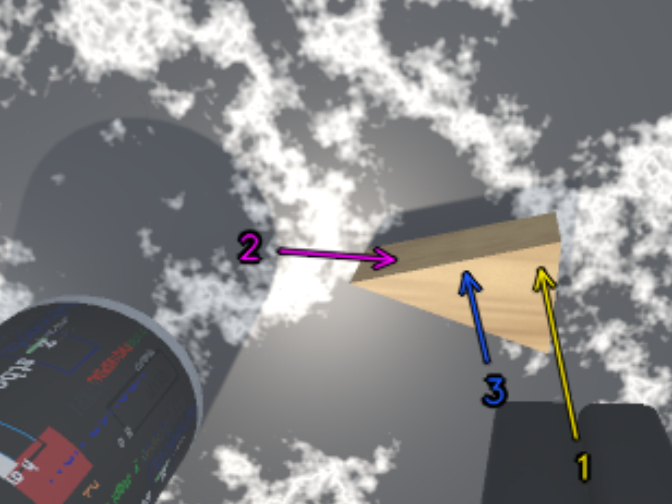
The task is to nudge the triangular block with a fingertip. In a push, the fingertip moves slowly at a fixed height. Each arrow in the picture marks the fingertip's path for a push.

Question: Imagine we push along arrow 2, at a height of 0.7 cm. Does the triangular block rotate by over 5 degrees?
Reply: No

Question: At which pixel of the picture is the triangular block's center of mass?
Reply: (488, 275)

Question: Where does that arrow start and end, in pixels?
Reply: From (280, 250) to (393, 259)
